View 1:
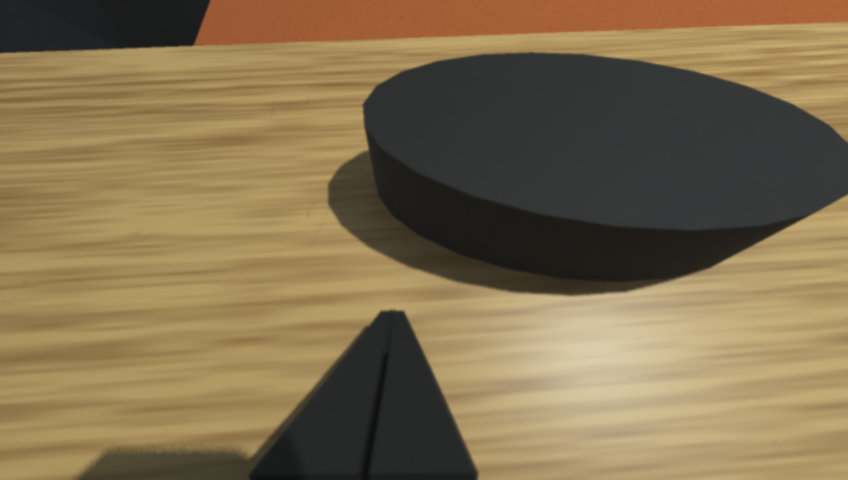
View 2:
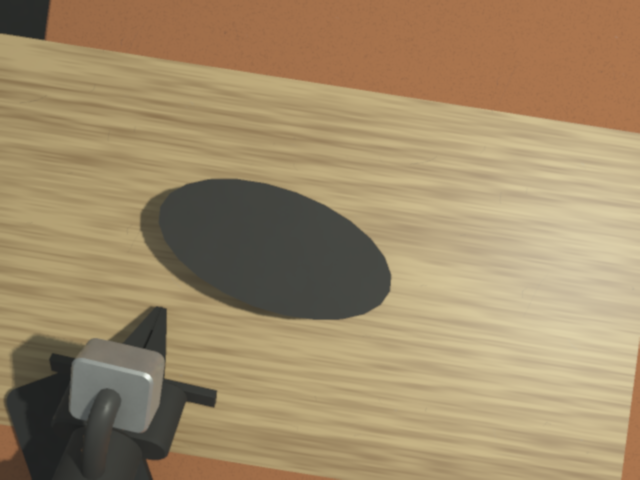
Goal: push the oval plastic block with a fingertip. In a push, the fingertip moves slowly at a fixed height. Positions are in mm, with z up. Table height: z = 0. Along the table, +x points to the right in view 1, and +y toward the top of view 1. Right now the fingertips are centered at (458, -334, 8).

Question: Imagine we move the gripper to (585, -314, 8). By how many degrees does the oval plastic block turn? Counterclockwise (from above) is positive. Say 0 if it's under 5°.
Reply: 0

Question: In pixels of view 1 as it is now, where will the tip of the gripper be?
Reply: (734, 268)

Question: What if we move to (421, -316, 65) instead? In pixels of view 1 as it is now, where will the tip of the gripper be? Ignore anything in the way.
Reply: (203, 168)

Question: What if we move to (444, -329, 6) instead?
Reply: (354, 310)

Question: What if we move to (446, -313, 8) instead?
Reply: (362, 266)

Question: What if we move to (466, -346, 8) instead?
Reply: (416, 359)

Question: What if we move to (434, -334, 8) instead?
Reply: (321, 321)

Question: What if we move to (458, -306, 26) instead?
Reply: (392, 224)
